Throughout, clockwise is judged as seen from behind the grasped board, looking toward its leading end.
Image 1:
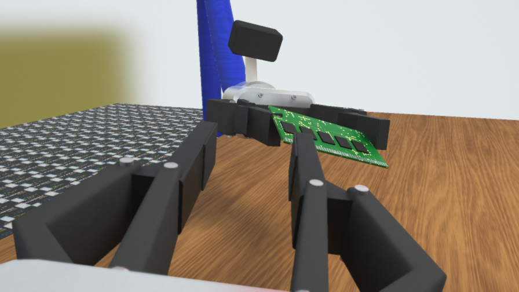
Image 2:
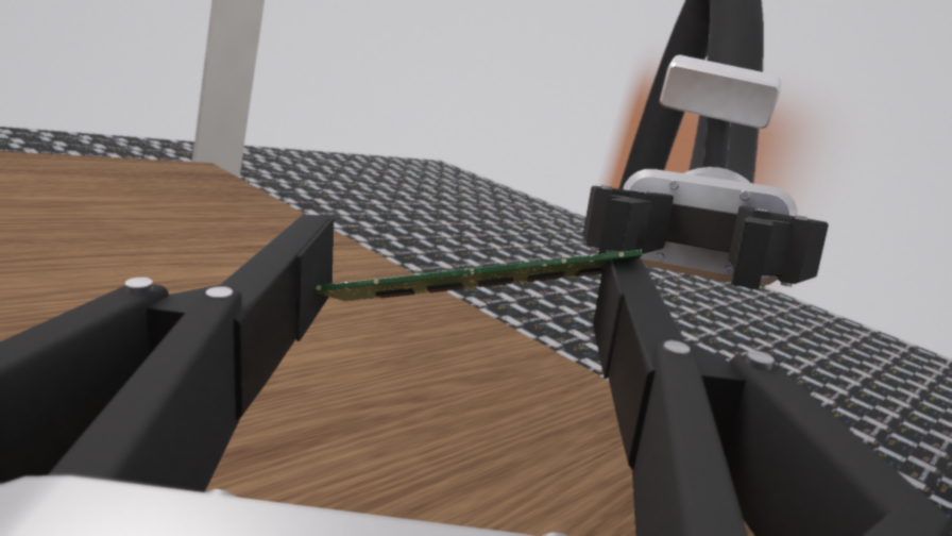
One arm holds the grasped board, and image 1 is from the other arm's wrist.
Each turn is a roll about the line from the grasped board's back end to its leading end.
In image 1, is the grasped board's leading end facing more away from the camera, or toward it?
Toward
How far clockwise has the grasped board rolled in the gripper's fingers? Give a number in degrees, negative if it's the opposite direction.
-13
